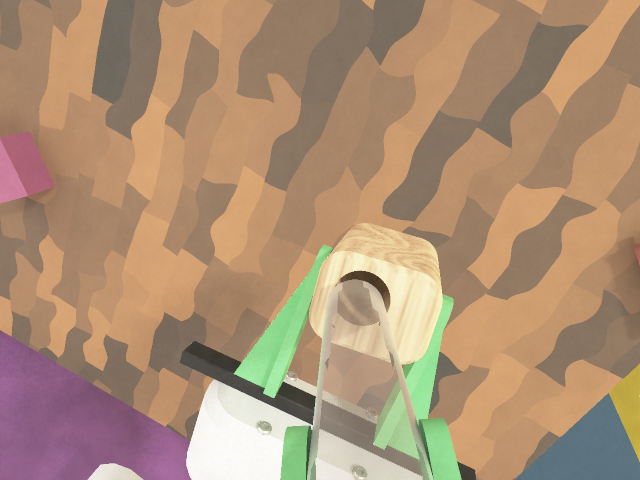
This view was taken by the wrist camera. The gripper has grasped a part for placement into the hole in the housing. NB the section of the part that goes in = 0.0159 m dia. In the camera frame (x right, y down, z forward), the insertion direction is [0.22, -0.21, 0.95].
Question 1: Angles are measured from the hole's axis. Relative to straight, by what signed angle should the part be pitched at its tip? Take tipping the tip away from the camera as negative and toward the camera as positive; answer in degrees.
+5°
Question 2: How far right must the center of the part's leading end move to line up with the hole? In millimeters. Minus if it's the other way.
0.9
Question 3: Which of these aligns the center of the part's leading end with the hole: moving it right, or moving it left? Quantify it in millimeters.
right, 0.9 mm
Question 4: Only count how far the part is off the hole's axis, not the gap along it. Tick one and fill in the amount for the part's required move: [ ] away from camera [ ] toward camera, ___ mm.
Toward camera, 1.4 mm
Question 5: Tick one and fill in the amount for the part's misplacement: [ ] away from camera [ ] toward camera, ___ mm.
Away from camera, 1.4 mm
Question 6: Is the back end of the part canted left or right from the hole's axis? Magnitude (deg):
right, 9 degrees
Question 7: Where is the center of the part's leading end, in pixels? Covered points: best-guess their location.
(354, 306)
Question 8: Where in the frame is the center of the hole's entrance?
(361, 298)
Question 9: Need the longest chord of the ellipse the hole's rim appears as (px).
59 px
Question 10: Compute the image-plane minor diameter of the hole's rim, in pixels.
54 px
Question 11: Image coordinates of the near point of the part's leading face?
(363, 283)
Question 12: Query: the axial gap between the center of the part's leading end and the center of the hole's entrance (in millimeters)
3.8 mm
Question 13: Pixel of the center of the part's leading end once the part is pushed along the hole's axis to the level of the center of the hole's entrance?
(356, 301)
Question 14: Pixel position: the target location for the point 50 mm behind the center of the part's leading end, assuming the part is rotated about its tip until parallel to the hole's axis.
(312, 409)
